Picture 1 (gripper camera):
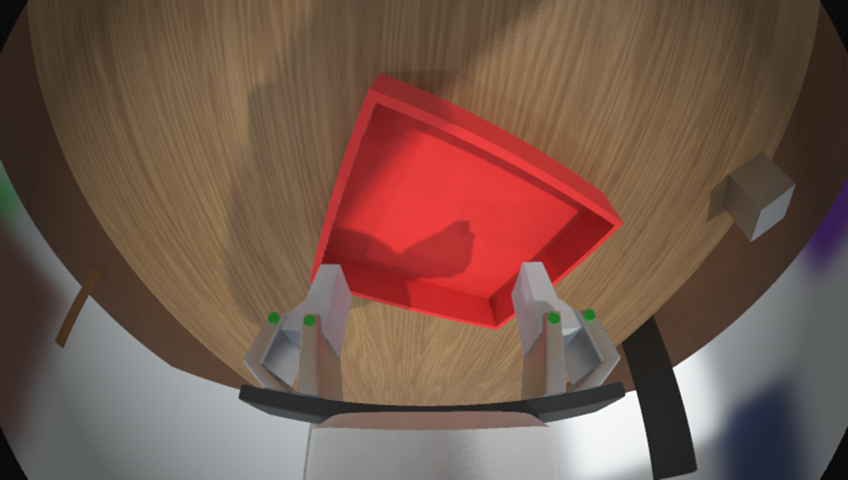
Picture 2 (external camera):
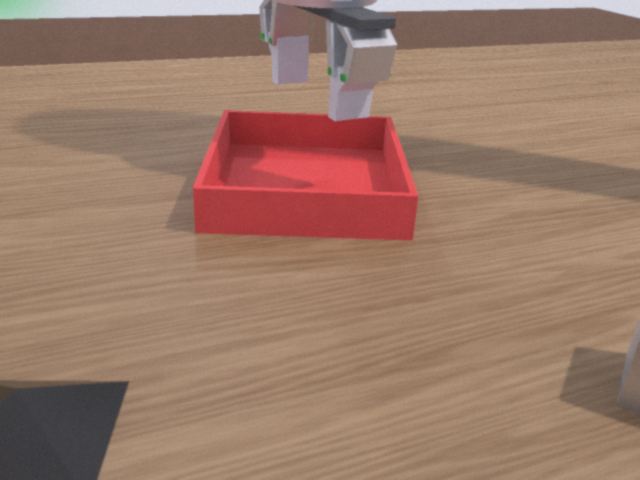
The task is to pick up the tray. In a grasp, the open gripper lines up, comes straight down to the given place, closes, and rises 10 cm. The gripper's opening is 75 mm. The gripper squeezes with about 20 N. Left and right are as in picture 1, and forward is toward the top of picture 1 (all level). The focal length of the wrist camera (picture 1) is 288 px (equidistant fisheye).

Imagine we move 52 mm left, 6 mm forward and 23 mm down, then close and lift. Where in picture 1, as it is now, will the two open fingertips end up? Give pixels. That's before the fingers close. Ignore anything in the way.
(261, 235) and (400, 232)

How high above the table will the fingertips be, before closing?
31 mm

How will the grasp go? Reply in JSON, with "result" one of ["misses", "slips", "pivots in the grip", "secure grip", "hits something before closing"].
{"result": "misses"}

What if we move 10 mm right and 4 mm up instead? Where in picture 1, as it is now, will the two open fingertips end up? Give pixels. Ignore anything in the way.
(367, 288) and (539, 285)

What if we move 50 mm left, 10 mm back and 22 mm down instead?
(274, 257) and (406, 257)

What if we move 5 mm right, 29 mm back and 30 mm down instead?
(373, 271) and (502, 269)

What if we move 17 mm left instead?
(310, 280) and (478, 280)

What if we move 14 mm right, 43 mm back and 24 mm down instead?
(390, 292) and (513, 290)

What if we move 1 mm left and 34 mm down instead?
(356, 229) and (501, 227)

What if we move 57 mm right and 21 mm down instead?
(470, 247) and (603, 245)

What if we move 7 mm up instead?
(343, 295) and (519, 293)
